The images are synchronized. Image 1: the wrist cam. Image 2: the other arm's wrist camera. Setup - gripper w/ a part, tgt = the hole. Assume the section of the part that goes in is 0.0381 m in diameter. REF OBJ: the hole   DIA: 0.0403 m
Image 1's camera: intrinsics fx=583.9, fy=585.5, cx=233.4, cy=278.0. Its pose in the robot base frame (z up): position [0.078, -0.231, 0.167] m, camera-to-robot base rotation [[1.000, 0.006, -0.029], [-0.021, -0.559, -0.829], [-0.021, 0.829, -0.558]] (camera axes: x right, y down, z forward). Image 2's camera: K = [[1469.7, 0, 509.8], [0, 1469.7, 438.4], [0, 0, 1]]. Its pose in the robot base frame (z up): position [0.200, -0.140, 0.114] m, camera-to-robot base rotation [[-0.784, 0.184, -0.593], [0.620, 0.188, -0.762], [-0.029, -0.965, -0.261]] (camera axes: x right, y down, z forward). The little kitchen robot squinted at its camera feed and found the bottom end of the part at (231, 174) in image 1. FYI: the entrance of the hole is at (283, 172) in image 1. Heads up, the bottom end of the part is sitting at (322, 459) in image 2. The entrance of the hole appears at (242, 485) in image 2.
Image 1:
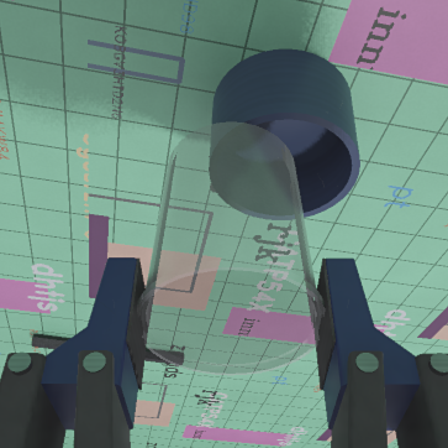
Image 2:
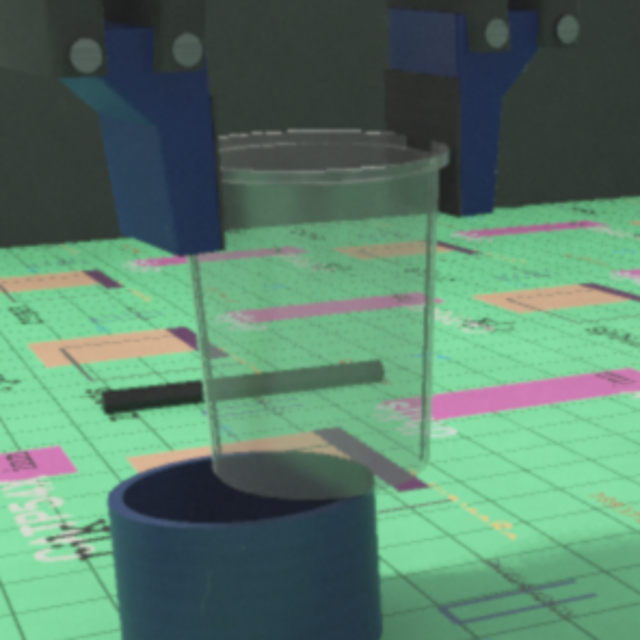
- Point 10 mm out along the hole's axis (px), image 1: (284, 197)
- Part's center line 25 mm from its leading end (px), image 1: (231, 237)
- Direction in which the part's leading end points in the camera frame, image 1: [0.00, -0.78, 0.62]
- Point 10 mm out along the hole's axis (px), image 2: (238, 429)
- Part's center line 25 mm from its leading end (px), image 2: (316, 322)
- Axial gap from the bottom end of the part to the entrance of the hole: 1.7 mm
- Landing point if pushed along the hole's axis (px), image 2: (323, 468)
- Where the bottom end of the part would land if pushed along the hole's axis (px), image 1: (231, 170)
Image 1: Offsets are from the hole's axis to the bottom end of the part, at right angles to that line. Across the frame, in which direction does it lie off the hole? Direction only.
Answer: left
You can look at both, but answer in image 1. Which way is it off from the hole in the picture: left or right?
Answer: Left
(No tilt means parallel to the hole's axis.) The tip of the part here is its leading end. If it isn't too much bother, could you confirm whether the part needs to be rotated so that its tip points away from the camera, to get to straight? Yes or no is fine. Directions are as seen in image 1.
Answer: No
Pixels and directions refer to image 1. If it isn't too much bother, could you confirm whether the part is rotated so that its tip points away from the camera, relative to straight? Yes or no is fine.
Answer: Yes
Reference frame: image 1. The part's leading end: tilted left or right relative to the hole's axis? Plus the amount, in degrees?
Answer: 1 deg left
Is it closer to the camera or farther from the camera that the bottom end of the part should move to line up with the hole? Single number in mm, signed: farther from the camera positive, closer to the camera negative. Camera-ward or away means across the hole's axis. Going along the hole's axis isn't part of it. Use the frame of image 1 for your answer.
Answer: 0.8
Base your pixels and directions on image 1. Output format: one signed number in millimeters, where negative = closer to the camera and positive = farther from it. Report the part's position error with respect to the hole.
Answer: -0.8
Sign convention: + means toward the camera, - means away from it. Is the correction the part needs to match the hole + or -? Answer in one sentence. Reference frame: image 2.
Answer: The correction is +.
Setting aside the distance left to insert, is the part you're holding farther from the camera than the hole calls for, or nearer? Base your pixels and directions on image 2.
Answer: Farther
